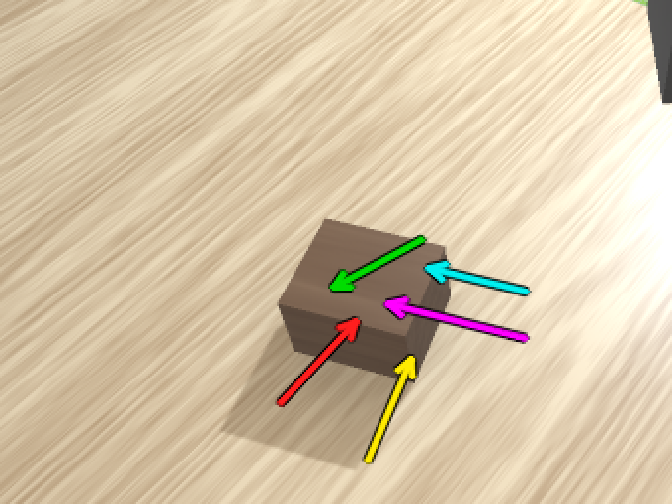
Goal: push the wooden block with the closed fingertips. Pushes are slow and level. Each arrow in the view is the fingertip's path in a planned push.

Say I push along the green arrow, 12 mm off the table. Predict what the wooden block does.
It slides, and turns counterclockwise by about 25° (seen from above).
